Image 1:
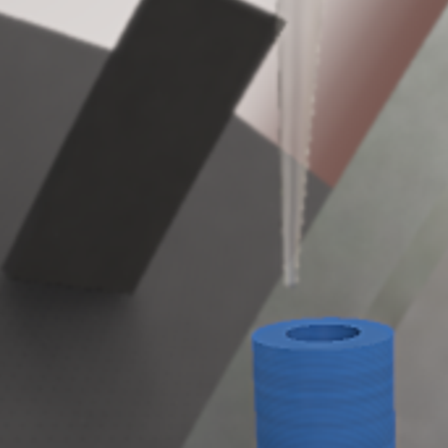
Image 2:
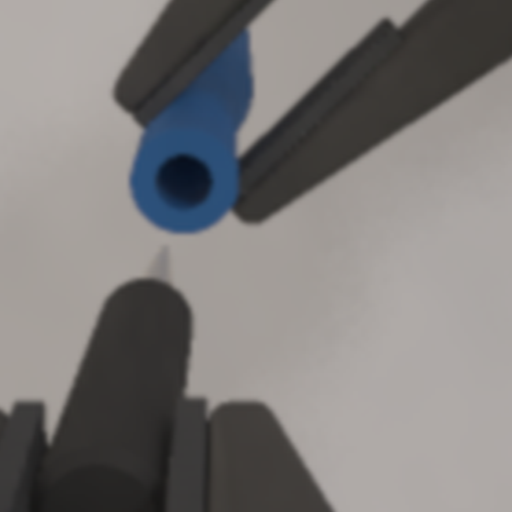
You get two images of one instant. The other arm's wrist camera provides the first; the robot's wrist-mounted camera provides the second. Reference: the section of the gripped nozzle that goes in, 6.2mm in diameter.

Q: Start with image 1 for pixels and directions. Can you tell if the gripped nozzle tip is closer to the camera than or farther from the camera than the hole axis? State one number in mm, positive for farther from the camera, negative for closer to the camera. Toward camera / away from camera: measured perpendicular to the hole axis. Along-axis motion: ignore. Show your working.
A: Image 1: leading end at (290, 285), hole at (322, 332)
Image 2: leading end at (164, 249), hole at (183, 182)
Let g be the gap along the axis, d the offset away from image 1's camera, and s the offset to the right in image 1
s ≈ -3.1 mm
In image 1 it looks 4.9 mm out along the axis: 0.97 g + 0.23 d = 4.9
In image 2 it looks 8.7 mm out along the axis: 0.22 g + 0.84 d - 0.5 s = 8.7
Solving: g = 3.2 mm, d = 7.7 mm
Answer: 7.7
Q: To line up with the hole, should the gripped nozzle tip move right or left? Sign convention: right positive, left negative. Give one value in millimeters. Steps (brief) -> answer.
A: Leading end at (290, 285), hole at (322, 332)
Gap along the axis ≈ 3.3 mm
Pushed straight in, it lands at (291, 316)
Its miss has a component of 31.3 px left
Scale that way ≈ 10.01 px/mm
Offset = 31.3 / 10.01 = 3.1 mm
Answer: 3.1
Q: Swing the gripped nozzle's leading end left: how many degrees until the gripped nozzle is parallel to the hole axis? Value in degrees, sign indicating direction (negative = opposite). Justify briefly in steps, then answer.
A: Leading end at (290, 285)
20 mm back along its center line: (296, 90)
If it were straight, that would be at (286, 89)
The difference has a component of 10.3 px right
At about 10.11 px/mm, that's 10.3 / 10.11 = 1.0 mm
Its back end leans asin(1.0 / 20) = 3° that way, so its leading end points left
Answer: -3
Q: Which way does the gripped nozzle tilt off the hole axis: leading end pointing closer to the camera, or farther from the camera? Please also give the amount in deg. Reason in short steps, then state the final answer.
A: If it were straight, the gripped nozzle would be seen about 79° from end-on
It's seen about 76° from end-on
Its back end leans 79 - 76 = 3° closer to the camera, so its leading end points farther from the camera
Answer: farther, 3°
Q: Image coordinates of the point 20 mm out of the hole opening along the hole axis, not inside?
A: (319, 125)
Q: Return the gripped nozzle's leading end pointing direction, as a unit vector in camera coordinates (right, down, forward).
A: [-0.06, 0.93, 0.37]
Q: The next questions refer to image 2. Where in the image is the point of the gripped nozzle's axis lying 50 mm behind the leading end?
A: (141, 341)
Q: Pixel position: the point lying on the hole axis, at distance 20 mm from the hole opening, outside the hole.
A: (178, 219)
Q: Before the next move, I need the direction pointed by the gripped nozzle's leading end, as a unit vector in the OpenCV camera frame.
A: [0.01, -0.24, 0.97]
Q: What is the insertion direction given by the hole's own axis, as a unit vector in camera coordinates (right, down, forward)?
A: [0.00, -0.31, 0.95]
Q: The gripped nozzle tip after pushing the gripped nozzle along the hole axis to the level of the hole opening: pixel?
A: (165, 242)
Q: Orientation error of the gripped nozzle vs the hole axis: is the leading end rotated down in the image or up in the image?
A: down
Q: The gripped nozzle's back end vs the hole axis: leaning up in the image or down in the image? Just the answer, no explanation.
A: up
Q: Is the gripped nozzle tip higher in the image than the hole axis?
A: no
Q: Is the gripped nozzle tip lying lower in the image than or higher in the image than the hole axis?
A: lower
